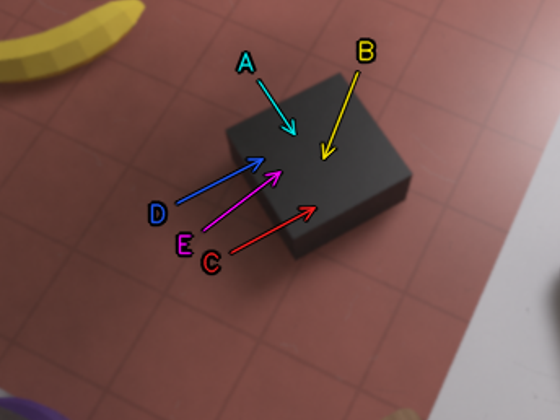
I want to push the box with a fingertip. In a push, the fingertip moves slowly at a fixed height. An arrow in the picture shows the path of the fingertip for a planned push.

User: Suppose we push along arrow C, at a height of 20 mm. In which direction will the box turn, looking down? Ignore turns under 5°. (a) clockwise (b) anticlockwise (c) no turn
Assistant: b
